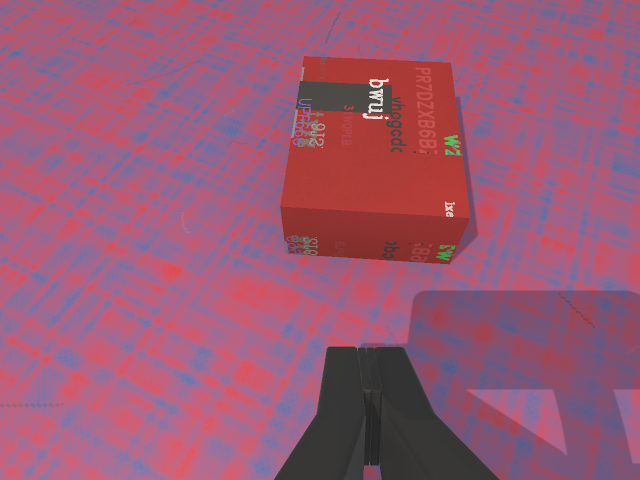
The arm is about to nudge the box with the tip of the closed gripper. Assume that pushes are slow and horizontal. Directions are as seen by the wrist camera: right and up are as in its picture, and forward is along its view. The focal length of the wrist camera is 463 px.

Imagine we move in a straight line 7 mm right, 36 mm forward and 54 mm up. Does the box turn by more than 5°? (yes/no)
no

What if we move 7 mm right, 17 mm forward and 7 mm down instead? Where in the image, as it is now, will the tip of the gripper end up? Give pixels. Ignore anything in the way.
(385, 387)

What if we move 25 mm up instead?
(364, 279)

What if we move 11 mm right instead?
(410, 381)

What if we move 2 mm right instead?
(372, 381)
